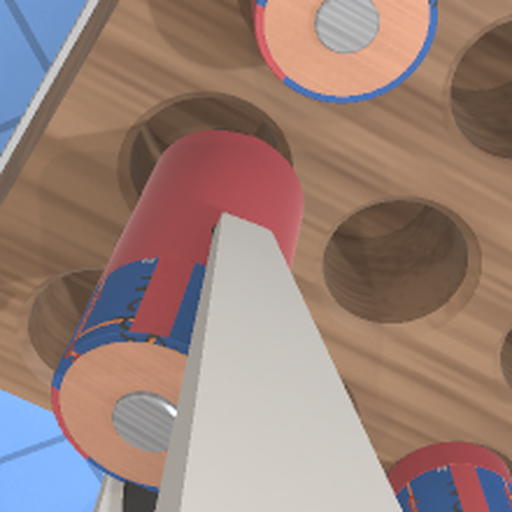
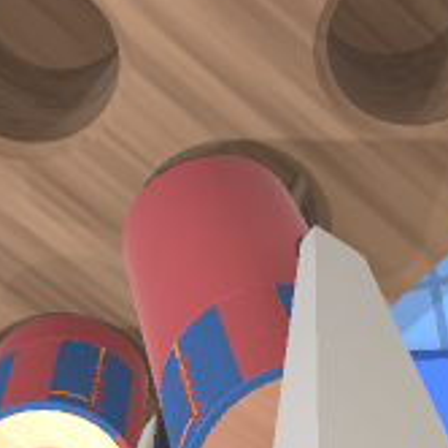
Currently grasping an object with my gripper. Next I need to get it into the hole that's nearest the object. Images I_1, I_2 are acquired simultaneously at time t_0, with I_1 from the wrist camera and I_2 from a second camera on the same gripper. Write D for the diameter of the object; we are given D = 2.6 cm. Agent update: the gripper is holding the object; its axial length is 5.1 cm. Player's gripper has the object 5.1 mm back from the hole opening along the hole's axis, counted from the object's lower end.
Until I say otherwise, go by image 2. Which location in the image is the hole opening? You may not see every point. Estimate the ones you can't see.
(232, 230)
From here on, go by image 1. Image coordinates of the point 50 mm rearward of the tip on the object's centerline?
(149, 418)
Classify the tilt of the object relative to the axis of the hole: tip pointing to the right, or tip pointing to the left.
Right
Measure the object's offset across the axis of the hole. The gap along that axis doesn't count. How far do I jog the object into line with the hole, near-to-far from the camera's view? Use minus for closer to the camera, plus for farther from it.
-1.8 mm
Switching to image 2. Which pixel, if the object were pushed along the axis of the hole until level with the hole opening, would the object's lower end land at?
(210, 216)
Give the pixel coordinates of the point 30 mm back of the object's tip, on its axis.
(258, 354)
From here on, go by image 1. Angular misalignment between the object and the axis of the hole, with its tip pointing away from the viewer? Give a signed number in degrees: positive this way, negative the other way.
-3
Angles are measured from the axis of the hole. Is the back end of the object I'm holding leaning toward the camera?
No.
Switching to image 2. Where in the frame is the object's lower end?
(210, 233)
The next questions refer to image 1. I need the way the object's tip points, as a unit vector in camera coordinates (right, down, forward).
[0.22, -0.41, 0.88]
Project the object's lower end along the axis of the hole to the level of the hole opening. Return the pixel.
(226, 180)
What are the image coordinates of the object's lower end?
(226, 195)
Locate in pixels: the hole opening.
(204, 171)
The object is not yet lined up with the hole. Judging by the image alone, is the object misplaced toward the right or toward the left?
Toward the right
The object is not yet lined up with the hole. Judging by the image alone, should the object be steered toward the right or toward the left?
Toward the left
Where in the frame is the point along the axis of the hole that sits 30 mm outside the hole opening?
(205, 273)
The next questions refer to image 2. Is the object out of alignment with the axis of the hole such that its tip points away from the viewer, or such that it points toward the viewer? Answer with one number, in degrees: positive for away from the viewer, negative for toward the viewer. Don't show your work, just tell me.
+1
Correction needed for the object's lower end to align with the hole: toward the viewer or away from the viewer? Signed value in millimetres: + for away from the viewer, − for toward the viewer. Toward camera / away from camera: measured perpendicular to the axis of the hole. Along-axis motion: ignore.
+2.3
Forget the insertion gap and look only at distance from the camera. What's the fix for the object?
Move it away from the camera.
